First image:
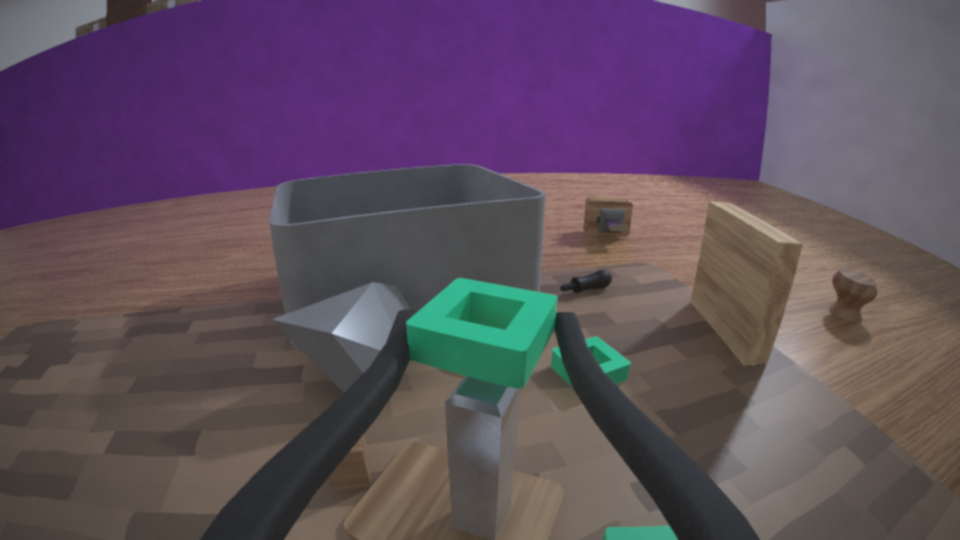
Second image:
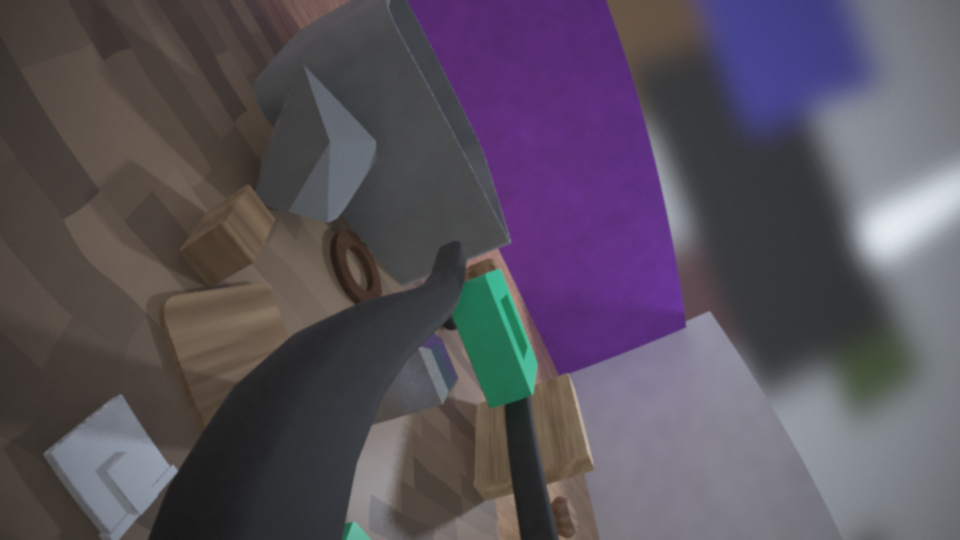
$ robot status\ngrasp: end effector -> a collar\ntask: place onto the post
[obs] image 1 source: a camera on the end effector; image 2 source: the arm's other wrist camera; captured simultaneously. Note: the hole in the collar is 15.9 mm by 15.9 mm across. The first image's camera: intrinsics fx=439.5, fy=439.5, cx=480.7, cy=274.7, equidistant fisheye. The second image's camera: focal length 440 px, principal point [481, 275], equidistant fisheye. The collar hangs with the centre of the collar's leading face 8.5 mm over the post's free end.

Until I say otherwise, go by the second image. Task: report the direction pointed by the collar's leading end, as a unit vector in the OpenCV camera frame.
[-0.92, 0.36, 0.17]

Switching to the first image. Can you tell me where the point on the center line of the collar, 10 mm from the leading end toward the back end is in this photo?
[486, 311]

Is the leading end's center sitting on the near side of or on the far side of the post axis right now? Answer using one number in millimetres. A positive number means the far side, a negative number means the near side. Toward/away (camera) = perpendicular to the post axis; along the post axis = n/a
7.3

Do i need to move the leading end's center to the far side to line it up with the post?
No

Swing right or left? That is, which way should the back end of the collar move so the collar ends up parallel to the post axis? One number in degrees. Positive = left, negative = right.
0

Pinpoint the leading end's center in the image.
[485, 344]

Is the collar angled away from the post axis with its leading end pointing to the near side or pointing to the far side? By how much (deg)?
0°

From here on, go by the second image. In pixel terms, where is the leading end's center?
[477, 339]

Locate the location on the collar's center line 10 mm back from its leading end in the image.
[512, 326]

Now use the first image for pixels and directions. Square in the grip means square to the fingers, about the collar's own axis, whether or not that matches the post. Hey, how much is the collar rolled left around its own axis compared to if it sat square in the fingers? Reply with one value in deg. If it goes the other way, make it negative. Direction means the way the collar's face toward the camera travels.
22

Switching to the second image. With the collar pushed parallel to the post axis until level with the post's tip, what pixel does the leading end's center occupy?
[448, 349]

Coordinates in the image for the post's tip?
[445, 364]

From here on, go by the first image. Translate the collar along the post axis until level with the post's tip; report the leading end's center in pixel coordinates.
[485, 370]

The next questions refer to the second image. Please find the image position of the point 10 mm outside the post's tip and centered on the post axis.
[481, 351]

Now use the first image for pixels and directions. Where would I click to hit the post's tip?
[484, 386]
